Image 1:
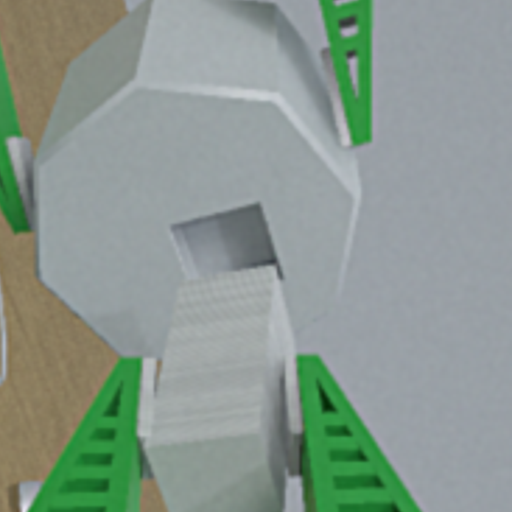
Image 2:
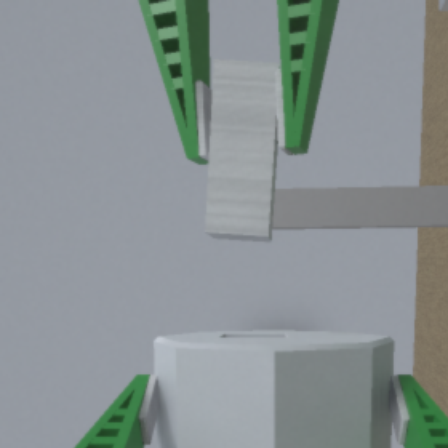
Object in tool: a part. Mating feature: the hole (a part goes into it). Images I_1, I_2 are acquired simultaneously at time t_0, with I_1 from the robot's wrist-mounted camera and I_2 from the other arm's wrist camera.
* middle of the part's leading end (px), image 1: x=238, y=312
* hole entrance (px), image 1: x=227, y=254
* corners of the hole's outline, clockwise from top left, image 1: x=169, y=226, x=259, y=203, x=283, y=281, x=197, y=302
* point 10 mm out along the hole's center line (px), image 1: x=225, y=284
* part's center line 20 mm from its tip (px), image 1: x=227, y=393
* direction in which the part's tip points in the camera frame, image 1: [0.11, -0.63, 0.77]
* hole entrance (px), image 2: x=254, y=335
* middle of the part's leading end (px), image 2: x=239, y=237
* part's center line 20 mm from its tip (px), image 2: x=244, y=153
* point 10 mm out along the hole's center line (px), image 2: x=254, y=296
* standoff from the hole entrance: 24 mm
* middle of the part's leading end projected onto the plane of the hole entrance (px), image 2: x=240, y=336
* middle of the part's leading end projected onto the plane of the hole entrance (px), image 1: x=240, y=234

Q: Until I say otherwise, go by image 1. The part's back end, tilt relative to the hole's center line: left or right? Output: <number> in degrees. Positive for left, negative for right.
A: 3.7

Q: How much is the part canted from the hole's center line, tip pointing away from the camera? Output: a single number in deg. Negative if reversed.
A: -1.4

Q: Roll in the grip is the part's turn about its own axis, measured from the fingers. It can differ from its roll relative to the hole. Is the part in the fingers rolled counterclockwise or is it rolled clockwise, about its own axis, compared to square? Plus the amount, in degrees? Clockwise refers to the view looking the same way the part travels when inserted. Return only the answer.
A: 13.6° counterclockwise

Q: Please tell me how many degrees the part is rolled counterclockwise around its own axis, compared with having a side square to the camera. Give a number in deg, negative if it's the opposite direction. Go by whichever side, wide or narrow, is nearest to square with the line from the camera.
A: 20.1

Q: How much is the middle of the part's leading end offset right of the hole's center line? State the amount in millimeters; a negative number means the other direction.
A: 2

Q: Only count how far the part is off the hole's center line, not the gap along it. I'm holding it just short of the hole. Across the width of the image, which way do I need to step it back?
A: To the left.

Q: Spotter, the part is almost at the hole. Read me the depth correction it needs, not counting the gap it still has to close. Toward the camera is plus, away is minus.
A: -4 mm

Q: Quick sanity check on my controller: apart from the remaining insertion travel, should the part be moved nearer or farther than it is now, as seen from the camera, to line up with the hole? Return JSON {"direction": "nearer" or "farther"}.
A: {"direction": "farther"}
